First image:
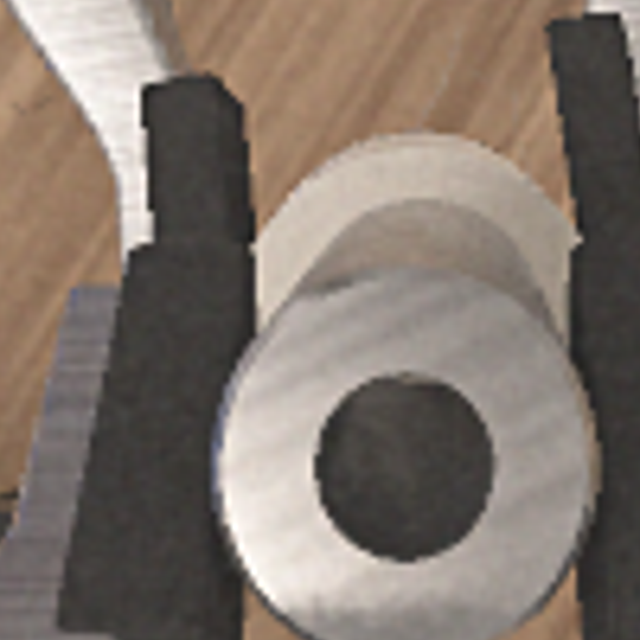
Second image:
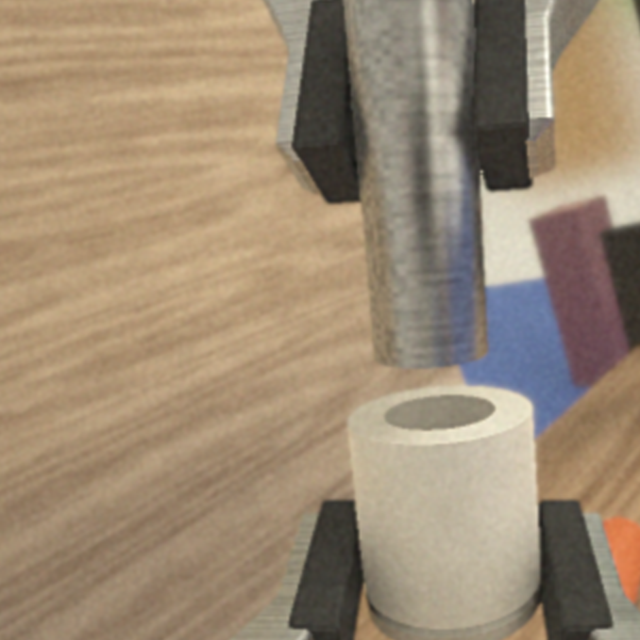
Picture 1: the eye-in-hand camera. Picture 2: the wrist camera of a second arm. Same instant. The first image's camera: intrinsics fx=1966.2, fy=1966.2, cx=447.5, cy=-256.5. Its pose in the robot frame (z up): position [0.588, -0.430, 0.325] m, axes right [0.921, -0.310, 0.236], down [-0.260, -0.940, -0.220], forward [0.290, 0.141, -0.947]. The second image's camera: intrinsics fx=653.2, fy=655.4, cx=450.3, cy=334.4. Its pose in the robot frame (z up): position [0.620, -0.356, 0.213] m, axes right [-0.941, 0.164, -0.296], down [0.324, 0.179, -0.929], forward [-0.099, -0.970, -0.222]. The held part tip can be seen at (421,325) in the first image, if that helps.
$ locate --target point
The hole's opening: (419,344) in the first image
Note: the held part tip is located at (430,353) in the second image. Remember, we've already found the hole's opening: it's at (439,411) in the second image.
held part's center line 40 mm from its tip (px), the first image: (409,429)
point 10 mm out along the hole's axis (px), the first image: (419,366)
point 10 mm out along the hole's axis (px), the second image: (434,346)
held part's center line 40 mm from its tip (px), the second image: (412,58)
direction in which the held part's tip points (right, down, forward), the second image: [0.06, 0.98, 0.21]
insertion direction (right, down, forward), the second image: [0.07, 0.98, 0.19]
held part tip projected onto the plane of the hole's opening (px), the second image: (436,416)
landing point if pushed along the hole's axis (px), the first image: (421,307)
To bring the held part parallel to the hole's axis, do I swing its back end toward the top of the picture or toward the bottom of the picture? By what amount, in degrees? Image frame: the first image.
down, 1°
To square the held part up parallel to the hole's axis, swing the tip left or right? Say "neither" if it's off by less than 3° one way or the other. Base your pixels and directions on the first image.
neither
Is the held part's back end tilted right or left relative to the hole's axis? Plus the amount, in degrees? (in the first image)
left, 1°
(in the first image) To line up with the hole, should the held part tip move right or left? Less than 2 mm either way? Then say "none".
none
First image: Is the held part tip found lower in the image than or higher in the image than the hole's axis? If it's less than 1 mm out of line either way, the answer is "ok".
higher
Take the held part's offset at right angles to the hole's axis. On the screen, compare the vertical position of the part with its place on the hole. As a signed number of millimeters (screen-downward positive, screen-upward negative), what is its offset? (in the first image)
-3 mm
